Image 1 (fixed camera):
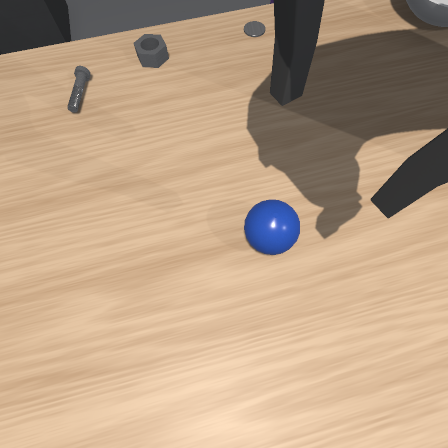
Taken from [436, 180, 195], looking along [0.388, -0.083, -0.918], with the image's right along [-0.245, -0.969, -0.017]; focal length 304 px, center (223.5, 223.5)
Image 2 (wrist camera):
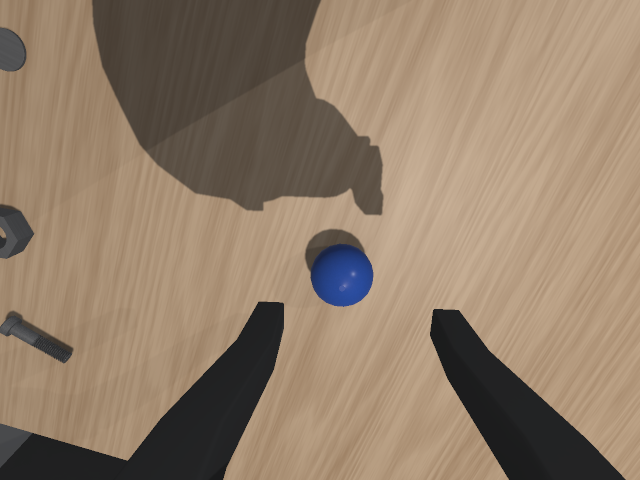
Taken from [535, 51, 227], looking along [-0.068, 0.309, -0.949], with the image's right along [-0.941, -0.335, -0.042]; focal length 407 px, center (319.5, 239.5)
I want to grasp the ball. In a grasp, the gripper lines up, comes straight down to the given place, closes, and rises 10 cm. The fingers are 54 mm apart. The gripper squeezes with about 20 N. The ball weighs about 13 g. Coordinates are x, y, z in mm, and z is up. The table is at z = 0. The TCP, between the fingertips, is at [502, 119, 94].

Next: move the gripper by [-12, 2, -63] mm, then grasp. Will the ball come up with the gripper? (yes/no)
no

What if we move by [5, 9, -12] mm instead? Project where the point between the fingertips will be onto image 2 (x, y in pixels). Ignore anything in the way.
[336, 320]

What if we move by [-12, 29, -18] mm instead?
[356, 363]
